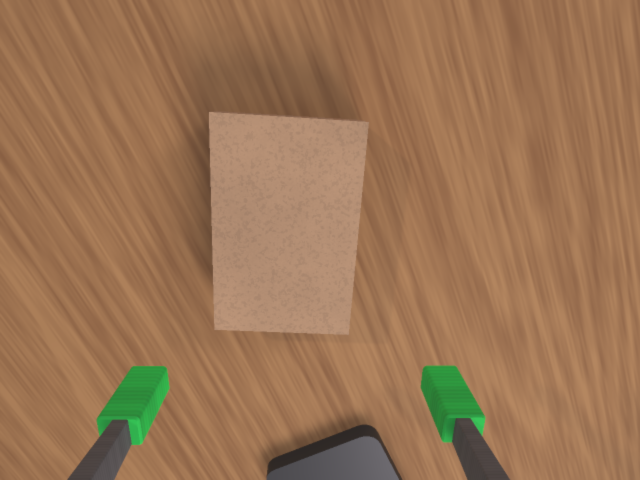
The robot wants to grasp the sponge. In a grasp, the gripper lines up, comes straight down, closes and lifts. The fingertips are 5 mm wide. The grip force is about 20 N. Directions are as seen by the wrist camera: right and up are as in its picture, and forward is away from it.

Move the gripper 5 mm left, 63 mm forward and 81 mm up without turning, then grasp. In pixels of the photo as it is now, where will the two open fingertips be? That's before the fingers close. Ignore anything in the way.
[211, 138] and [372, 141]

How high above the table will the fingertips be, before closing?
12 mm

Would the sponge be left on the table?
No.

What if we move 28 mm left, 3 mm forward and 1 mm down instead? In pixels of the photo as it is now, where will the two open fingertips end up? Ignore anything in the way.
[72, 376] and [320, 376]

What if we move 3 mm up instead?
[168, 367] and [421, 367]

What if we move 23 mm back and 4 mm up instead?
[129, 396] and [448, 395]
